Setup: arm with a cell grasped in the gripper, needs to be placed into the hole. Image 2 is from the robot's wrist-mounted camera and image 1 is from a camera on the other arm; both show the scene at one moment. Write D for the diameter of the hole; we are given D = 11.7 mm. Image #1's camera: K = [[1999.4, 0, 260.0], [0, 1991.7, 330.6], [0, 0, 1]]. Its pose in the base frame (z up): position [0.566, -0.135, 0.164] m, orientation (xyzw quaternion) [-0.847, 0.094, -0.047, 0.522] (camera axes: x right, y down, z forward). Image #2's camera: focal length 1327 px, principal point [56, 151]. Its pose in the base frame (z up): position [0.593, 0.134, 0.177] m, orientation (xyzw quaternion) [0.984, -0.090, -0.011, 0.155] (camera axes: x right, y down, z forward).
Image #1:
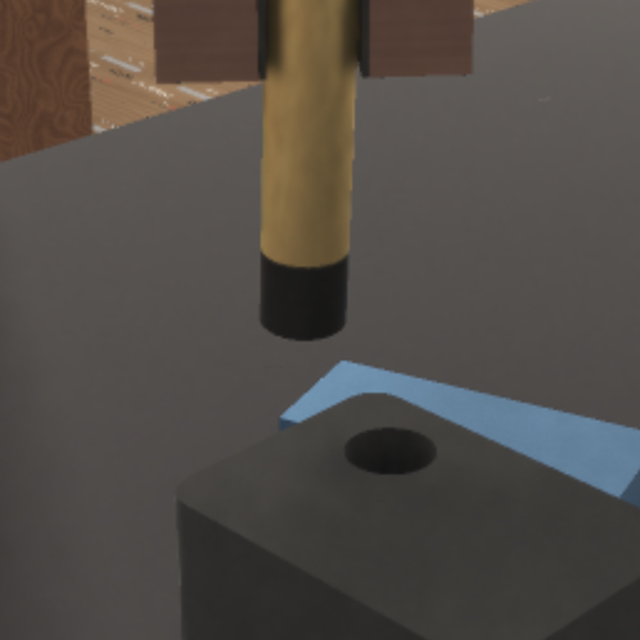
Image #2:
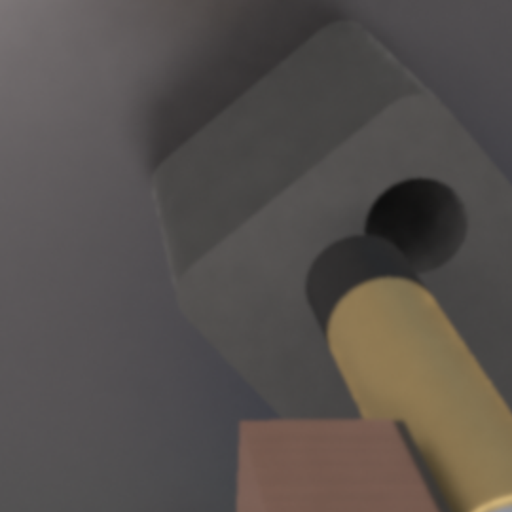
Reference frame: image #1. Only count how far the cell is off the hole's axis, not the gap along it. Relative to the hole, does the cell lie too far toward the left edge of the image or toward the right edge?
It lies too far toward the left edge.

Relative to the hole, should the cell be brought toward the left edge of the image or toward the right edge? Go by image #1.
It should be brought toward the right edge.

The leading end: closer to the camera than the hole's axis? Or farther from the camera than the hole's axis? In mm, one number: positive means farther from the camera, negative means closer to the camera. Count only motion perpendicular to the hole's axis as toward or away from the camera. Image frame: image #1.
+0.4

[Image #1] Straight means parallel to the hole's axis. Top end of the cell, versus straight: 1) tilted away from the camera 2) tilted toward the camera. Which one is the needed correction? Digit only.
1

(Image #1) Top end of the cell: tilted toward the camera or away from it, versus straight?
Toward

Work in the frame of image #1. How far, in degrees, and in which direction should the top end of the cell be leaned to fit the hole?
2° to the left

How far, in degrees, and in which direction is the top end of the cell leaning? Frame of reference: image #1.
2° to the right

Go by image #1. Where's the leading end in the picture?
[302, 321]

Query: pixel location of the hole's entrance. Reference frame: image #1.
[390, 450]

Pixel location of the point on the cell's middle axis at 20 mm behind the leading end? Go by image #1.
[307, 171]

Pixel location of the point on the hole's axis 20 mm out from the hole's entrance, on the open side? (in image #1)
[392, 307]

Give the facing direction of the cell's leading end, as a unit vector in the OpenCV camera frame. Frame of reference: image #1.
[-0.02, 0.87, 0.49]

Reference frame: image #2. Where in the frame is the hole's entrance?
[416, 226]

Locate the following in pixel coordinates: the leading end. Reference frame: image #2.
[356, 281]

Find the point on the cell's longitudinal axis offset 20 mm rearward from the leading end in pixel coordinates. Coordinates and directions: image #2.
[415, 383]

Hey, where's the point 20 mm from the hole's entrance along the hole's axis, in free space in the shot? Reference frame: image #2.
[470, 300]

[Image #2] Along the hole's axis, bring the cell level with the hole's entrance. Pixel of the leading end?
[321, 217]

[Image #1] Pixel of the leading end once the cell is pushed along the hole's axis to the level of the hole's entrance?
[304, 449]

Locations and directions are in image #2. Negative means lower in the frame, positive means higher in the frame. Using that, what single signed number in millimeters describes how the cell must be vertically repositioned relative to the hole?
-1.1 mm

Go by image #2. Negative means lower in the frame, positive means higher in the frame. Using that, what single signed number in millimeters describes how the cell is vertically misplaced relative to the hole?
+1.1 mm

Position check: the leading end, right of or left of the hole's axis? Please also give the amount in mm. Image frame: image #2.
10.7 mm left
